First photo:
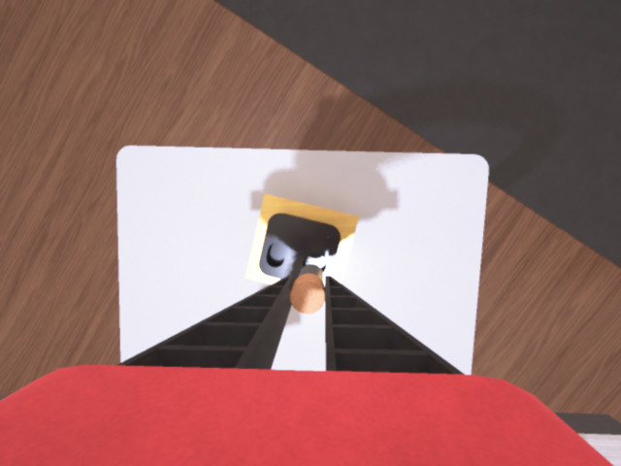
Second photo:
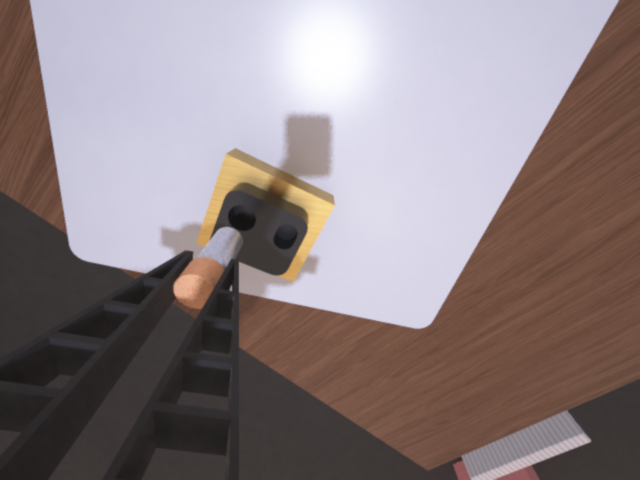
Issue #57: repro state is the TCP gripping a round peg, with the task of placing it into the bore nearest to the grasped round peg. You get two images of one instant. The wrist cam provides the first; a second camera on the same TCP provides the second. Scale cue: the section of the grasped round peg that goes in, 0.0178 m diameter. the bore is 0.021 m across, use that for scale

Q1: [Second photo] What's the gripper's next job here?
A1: Move the round peg 1.2 mm left. Then guide it straight in.
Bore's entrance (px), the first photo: (314, 264)
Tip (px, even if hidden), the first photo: (311, 274)
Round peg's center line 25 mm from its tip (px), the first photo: (310, 283)
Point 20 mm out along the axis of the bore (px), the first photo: (313, 269)
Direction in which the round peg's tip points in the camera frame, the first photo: [0.05, -0.07, 1.00]
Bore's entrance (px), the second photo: (241, 218)
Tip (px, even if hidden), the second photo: (229, 238)
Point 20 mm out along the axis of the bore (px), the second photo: (234, 229)
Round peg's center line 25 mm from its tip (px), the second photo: (216, 258)
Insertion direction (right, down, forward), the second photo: [0.00, -0.45, 0.89]
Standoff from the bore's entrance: 35.3 mm
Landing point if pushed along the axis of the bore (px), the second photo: (243, 217)
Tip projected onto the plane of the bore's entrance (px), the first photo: (313, 265)
